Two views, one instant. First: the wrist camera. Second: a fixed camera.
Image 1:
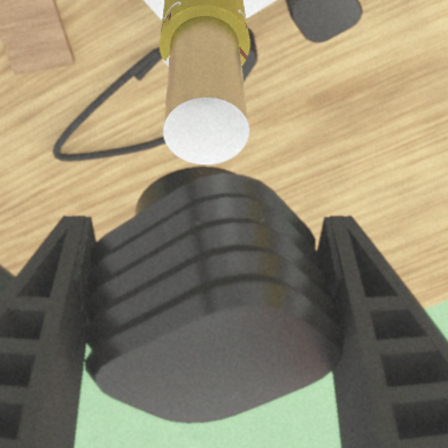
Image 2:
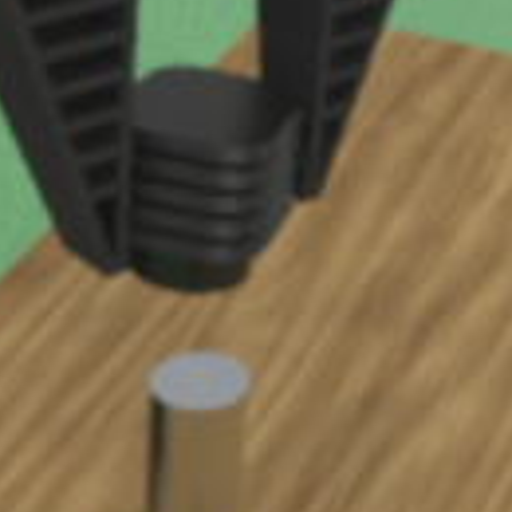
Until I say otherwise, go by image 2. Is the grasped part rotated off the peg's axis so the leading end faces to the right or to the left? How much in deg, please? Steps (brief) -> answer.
Leading end at (189, 265)
30 mm back along its center line: (205, 141)
If it were straight, that would be at (195, 146)
The difference has a component of 9.8 px to the right
At about 4.81 px/mm, that's 9.8 / 4.81 = 2.0 mm
Its back end leans asin(2.0 / 30) = 4° that way, so its leading end points to the left
Answer: Left, 4 degrees
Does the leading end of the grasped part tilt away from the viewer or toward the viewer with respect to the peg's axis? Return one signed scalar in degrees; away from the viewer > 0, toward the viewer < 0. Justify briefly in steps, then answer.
Leading end at (189, 265)
30 mm back along its center line: (205, 141)
If it were straight, that would be at (195, 146)
The difference has a component of 5.2 px away from the viewer
At about 2.31 px/mm, that's 5.2 / 2.31 = 2.3 mm
Its back end leans asin(2.3 / 30) = 4° that way, so its leading end points toward the viewer
Answer: -4
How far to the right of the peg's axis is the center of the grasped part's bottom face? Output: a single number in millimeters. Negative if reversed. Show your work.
Leading end at (189, 265), peg at (199, 380)
Gap along the axis ≈ 30.1 mm
Pushed straight on, it lands at (184, 378)
Its miss has a component of 15.5 px to the left
Scale that way ≈ 4.57 px/mm
Offset = 15.5 / 4.57 = 3.4 mm
Answer: -3.4
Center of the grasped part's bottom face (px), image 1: (197, 212)
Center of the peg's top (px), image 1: (206, 132)
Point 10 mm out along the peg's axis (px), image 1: (206, 158)
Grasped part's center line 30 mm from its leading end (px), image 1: (214, 332)
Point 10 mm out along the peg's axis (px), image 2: (201, 343)
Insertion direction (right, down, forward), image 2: [-0.14, 0.90, 0.41]
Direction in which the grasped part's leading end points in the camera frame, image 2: [-0.19, 0.93, 0.33]
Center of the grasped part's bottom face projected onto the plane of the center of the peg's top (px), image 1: (197, 124)
